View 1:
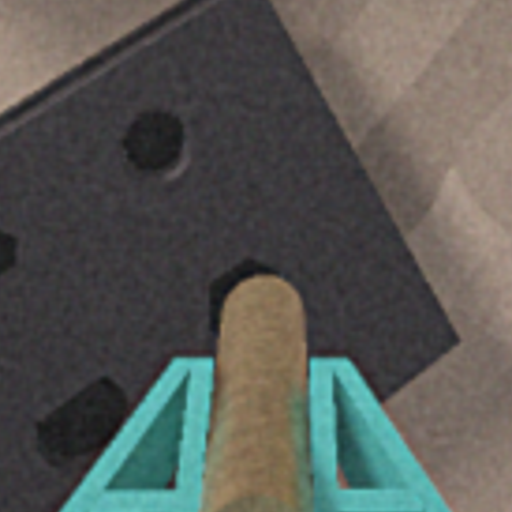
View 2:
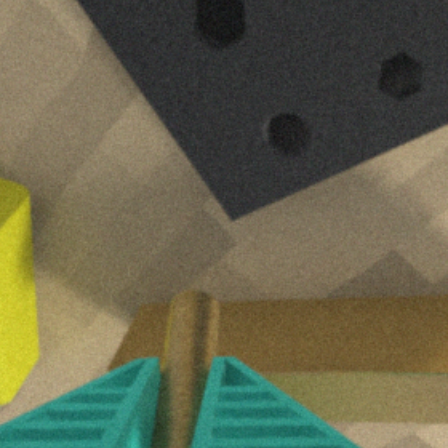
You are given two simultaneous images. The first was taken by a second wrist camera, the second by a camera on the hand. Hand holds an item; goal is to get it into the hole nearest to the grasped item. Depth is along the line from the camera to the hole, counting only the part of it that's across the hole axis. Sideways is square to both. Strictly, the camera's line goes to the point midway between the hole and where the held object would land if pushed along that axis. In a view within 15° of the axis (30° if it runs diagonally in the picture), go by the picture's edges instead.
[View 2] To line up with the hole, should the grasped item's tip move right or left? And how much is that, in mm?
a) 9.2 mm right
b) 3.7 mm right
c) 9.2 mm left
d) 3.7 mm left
b
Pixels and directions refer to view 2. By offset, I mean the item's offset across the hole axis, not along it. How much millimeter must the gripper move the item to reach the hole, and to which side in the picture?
3.7 mm to the right
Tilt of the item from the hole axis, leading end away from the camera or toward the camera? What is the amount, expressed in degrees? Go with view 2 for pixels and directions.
4 deg away
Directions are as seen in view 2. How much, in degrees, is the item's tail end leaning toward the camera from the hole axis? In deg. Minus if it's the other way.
4
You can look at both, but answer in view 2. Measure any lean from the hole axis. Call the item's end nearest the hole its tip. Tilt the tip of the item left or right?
Right
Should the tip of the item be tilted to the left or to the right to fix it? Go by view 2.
The tip should be tilted to the right.
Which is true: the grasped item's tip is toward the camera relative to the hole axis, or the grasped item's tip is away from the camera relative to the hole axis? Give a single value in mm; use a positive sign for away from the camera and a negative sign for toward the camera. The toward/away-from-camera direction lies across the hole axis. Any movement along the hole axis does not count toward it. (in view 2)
1.6
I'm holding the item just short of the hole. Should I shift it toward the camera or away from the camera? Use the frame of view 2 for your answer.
I should shift it toward the camera.
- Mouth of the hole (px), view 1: (156, 145)
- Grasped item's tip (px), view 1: (263, 318)
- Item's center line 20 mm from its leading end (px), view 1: (259, 415)
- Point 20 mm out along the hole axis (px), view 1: (170, 182)
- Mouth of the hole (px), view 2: (286, 134)
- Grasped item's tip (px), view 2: (194, 308)
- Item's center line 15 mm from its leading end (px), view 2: (188, 368)
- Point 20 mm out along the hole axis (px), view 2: (270, 174)
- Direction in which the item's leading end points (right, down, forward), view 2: [-0.01, -0.71, 0.70]
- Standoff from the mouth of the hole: 69.0 mm
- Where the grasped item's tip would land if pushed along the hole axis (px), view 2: (270, 134)
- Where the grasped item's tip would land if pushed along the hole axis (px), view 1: (180, 143)
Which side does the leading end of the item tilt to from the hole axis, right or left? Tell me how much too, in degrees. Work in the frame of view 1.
11 deg right
